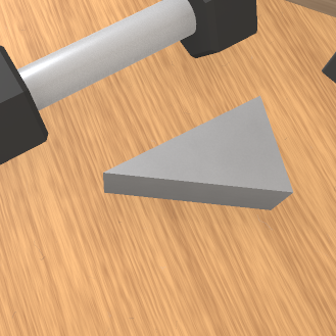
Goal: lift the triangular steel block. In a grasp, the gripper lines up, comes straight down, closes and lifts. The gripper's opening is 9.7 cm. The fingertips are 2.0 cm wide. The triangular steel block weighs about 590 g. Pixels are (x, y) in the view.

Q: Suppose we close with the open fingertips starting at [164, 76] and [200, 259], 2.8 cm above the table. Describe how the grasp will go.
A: It's held firmly, and lifts cleanly.
